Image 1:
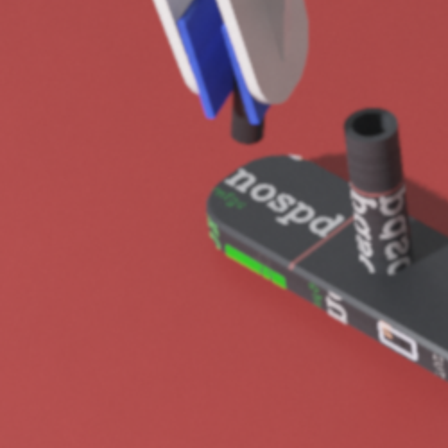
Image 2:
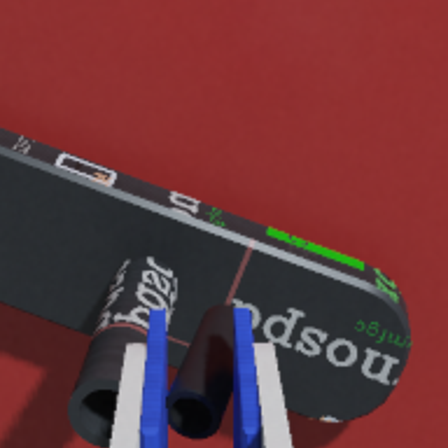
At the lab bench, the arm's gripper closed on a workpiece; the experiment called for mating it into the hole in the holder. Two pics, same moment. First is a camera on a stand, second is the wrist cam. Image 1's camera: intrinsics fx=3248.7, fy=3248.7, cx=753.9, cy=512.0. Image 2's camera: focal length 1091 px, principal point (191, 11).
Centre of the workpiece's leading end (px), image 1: (247, 133)
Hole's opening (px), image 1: (370, 124)
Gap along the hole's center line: 8.4 mm
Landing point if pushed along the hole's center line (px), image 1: (252, 165)
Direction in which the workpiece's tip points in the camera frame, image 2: [0.26, -0.31, 0.91]
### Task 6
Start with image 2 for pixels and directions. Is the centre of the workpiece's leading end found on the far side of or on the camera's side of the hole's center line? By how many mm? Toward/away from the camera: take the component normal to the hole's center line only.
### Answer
22.8 mm to the camera's side
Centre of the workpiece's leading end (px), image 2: (227, 327)
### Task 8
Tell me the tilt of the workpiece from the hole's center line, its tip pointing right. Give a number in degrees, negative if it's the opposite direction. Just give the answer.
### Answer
8.2
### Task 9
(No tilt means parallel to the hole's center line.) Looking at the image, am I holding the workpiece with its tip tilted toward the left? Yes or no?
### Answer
No
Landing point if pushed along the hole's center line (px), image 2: (232, 294)
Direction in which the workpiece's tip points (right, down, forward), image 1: [-0.16, 0.69, 0.71]
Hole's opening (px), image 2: (106, 413)
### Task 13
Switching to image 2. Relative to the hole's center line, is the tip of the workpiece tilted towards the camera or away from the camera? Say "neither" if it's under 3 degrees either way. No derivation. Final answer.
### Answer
Towards
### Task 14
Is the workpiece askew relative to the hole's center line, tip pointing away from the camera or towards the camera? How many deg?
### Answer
5.6 degrees towards
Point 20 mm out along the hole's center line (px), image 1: (361, 47)
